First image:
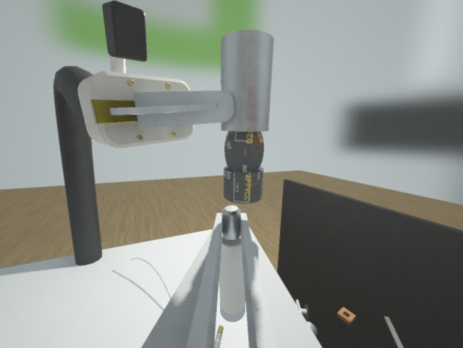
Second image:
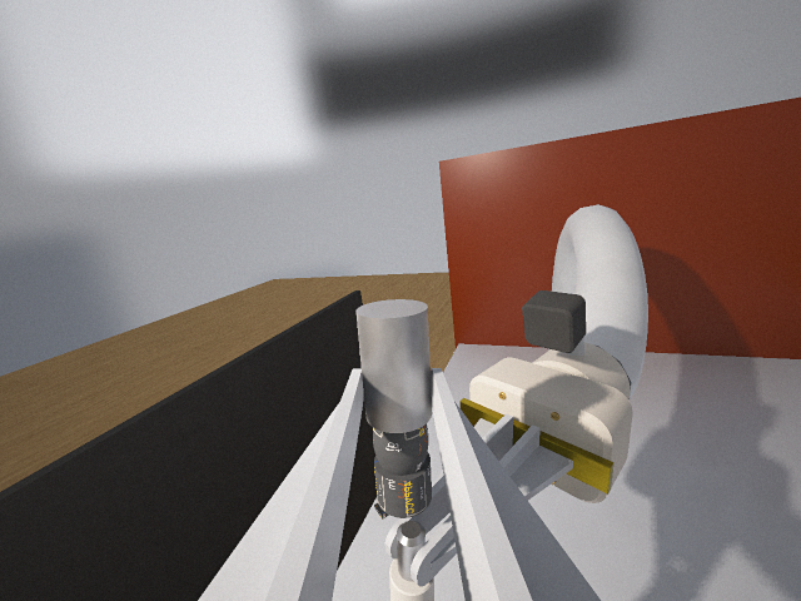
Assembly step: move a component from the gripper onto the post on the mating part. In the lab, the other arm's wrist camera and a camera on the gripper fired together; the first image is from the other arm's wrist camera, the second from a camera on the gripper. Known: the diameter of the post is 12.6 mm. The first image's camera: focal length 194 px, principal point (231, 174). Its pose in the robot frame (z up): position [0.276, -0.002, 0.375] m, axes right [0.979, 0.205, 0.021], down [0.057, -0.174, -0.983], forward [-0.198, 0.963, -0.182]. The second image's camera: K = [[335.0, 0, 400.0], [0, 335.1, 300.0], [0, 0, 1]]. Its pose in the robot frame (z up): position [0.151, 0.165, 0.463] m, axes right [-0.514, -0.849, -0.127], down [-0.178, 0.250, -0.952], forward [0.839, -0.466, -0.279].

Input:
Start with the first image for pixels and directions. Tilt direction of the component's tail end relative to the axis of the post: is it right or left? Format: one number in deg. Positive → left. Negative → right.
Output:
-1
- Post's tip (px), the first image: (231, 208)
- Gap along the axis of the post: 10 mm
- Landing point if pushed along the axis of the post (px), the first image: (242, 210)
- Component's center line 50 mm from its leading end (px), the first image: (245, 114)
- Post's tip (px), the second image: (411, 529)
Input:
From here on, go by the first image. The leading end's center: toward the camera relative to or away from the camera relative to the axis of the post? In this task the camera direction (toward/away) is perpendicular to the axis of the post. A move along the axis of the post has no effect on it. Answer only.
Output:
Toward
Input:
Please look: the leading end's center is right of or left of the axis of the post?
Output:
Right
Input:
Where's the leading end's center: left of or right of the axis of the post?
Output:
Right
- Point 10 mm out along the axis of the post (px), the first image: (231, 194)
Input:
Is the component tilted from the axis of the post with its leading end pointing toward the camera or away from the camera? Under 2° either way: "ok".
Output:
ok
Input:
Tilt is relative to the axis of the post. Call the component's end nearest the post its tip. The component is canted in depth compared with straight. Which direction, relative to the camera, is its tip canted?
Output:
Toward the camera
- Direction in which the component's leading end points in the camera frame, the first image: [-0.01, 0.96, 0.26]
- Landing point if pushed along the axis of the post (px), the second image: (405, 513)
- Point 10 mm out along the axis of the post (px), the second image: (410, 510)
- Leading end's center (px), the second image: (404, 494)
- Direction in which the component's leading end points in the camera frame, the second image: [0.06, 0.97, 0.23]
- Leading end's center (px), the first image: (242, 196)
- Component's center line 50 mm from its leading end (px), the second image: (397, 392)
